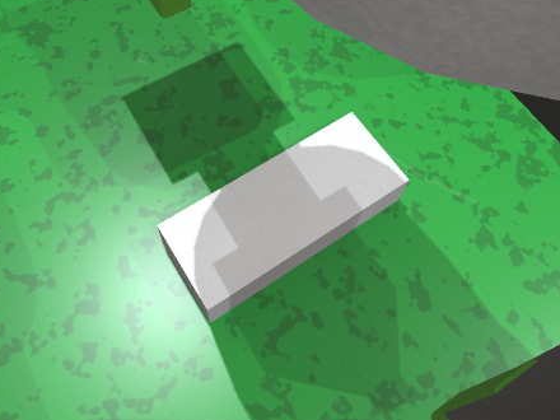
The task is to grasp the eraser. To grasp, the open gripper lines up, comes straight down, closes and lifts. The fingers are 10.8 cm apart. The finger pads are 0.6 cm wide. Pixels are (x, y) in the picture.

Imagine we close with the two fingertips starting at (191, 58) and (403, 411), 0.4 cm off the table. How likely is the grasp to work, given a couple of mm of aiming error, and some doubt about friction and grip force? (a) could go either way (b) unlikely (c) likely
c
